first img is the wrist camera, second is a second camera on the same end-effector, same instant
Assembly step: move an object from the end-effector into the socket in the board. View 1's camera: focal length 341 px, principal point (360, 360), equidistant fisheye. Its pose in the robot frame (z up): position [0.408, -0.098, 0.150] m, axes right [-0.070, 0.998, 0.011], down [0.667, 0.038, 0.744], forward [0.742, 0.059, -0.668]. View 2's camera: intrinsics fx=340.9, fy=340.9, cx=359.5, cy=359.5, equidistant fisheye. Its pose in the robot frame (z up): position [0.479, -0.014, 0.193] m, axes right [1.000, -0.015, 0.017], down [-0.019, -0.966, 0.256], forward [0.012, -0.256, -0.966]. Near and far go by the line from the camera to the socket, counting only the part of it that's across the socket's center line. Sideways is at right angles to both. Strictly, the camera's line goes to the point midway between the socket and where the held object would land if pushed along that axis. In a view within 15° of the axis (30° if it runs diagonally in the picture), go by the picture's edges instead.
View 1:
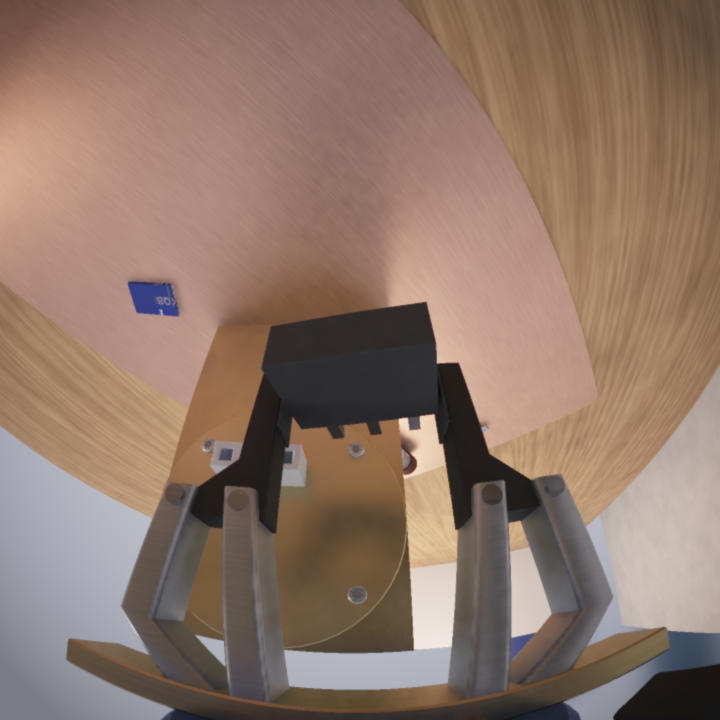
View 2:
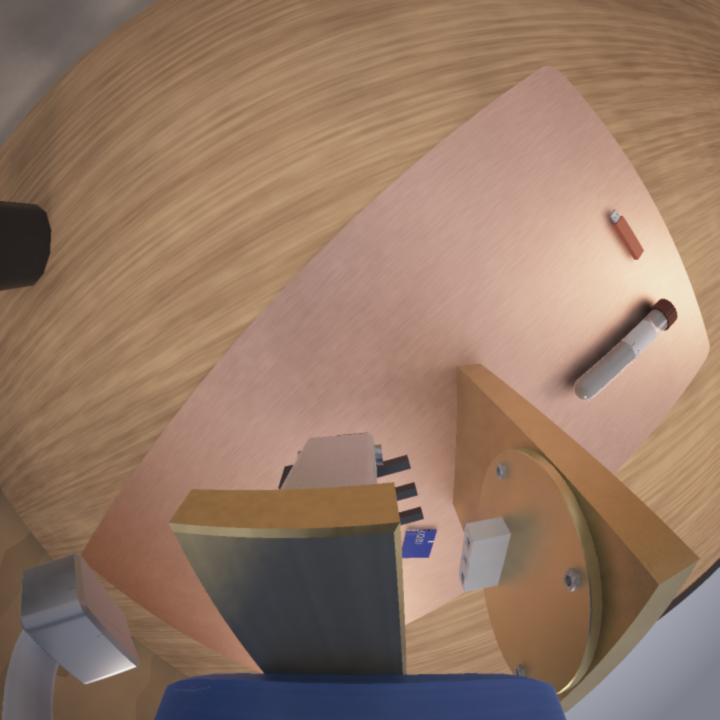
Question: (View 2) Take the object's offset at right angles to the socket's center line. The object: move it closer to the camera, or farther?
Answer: Farther
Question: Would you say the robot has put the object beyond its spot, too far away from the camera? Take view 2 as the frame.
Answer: No
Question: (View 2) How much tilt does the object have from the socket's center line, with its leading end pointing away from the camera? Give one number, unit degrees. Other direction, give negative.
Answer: -7
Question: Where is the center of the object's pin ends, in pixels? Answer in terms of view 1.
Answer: (376, 429)
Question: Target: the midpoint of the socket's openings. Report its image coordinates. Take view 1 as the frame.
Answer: (254, 455)
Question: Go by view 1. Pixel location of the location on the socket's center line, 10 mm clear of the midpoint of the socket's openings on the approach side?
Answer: (247, 442)
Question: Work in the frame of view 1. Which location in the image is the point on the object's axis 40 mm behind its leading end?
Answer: (348, 342)
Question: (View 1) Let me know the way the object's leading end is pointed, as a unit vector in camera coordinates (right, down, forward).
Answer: [0.19, 0.64, 0.74]
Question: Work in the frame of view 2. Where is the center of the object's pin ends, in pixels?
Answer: (416, 488)
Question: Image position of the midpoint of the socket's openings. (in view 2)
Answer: (464, 560)
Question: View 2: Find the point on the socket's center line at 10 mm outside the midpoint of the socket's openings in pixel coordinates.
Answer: (442, 563)
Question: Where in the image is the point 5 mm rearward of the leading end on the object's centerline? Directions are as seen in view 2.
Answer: (402, 492)
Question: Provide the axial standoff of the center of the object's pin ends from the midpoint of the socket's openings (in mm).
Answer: 22 mm
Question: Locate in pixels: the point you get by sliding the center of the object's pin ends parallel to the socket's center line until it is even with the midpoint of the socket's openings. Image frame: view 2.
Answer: (475, 480)
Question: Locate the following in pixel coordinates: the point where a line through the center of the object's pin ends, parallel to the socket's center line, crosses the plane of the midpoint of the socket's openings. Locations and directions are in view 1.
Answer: (373, 459)
